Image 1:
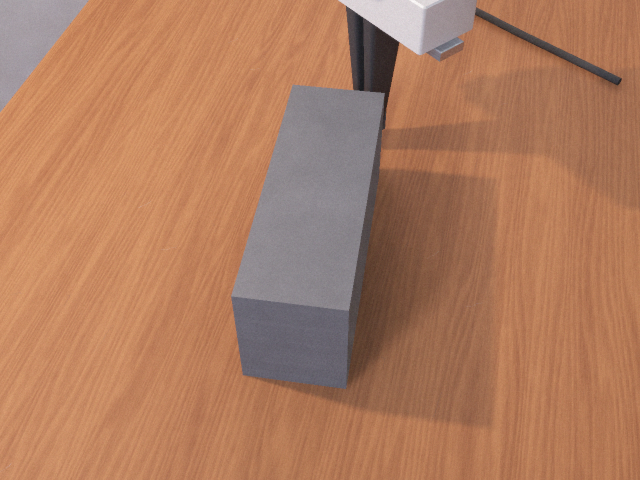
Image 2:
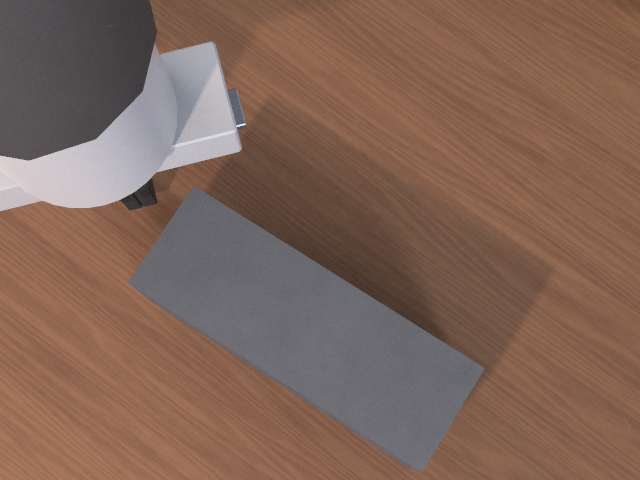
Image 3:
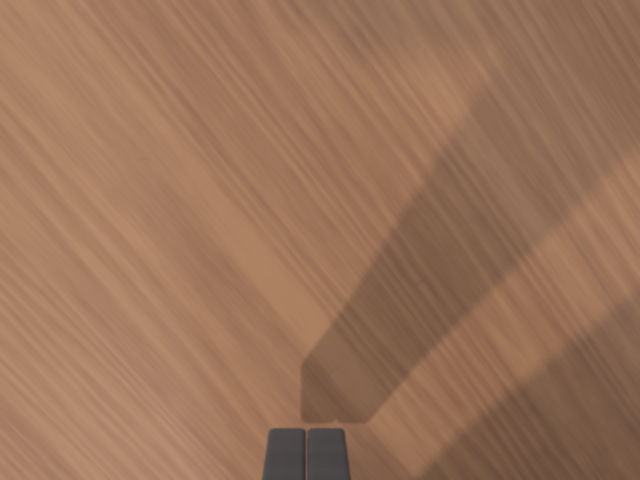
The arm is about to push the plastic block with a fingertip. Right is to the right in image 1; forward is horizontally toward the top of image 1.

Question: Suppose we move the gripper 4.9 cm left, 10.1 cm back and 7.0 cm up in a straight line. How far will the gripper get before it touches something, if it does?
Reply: About 2.7 cm
